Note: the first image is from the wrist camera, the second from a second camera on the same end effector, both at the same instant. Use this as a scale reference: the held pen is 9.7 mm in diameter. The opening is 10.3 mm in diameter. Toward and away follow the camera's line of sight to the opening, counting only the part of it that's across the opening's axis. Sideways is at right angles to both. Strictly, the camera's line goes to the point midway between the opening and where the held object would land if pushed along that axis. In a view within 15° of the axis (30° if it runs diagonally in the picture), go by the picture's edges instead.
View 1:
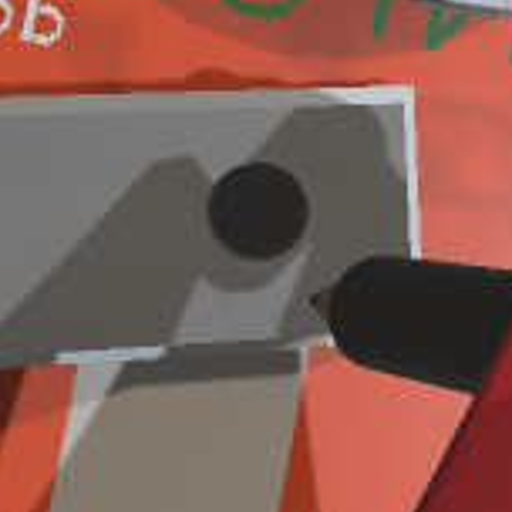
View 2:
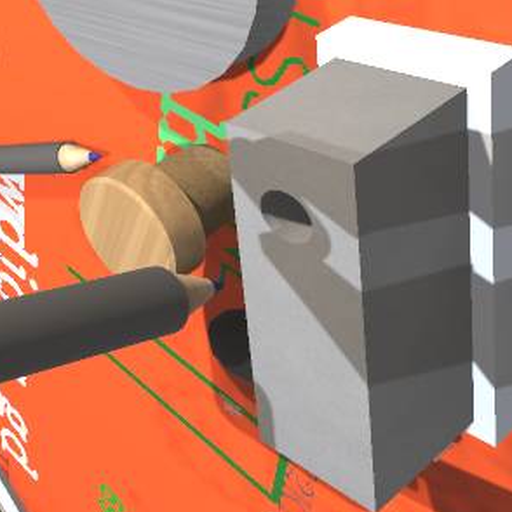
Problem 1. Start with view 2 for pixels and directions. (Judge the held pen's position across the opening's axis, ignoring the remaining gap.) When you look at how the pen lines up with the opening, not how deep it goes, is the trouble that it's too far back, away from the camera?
No
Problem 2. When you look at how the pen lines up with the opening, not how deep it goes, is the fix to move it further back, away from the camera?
Yes
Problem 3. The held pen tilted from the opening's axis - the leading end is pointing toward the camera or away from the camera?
away
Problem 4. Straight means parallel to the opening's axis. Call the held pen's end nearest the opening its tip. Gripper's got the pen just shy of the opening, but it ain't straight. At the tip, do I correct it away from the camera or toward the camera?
Toward
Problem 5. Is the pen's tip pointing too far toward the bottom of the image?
Yes
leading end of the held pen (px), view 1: [315, 299]
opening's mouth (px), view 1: [257, 211]
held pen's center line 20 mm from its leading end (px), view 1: [413, 318]
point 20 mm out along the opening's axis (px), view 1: [257, 212]
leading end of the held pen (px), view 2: [220, 284]
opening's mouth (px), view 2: [285, 216]
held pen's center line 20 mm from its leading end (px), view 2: [134, 306]
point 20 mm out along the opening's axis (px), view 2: [208, 269]
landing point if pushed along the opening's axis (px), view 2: [327, 210]
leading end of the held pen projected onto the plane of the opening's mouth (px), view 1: [307, 286]
